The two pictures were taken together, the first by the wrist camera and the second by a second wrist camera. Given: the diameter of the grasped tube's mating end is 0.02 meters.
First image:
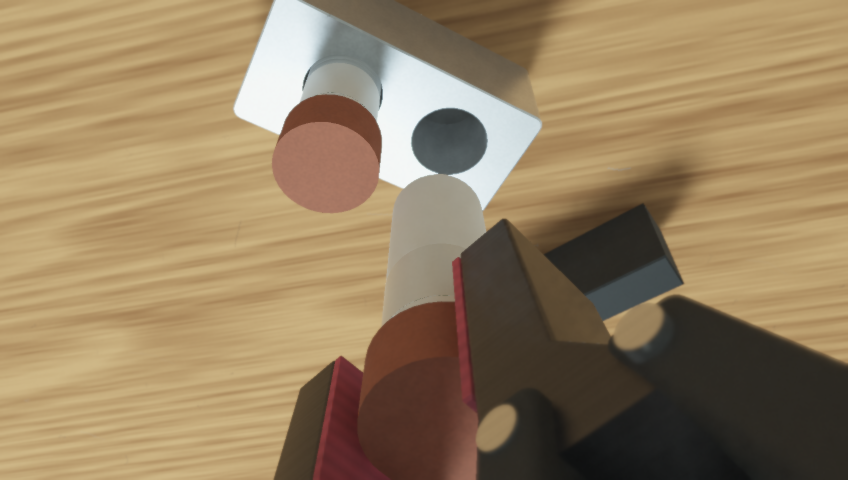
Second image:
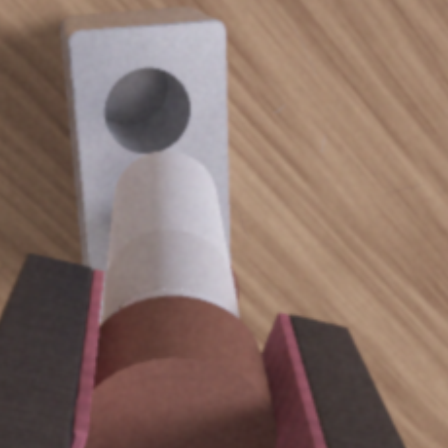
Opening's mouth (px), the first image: [449, 142]
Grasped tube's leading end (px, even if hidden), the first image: [437, 213]
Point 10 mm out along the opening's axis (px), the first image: [450, 161]
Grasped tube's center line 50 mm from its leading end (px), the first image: [443, 346]
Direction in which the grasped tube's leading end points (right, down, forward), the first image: [0.00, -0.45, 0.89]
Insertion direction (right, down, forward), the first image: [0.00, -0.62, 0.79]
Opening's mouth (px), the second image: [148, 111]
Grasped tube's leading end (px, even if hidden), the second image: [165, 196]
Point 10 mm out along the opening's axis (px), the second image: [155, 121]
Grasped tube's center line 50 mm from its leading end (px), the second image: [171, 347]
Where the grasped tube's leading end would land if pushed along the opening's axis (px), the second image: [132, 139]
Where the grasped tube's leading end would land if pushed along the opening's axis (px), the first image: [435, 120]
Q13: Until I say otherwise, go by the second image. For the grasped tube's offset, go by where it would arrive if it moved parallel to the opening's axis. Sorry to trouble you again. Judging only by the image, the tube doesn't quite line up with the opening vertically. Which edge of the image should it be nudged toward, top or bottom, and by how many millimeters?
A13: Top, 7 mm
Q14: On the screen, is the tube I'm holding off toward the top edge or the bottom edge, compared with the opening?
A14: bottom
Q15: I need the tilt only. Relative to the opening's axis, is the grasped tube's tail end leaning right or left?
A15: Left
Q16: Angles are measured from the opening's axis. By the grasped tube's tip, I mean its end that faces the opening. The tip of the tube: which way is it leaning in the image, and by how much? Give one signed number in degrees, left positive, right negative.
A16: -10°
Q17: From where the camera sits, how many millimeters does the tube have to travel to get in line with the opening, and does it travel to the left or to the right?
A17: 4 mm, to the right
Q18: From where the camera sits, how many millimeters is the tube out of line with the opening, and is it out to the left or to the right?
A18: 4 mm, to the left
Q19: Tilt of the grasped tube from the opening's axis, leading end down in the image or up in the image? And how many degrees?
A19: Up, 5°
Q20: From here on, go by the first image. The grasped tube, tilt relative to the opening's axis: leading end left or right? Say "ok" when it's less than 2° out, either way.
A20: ok
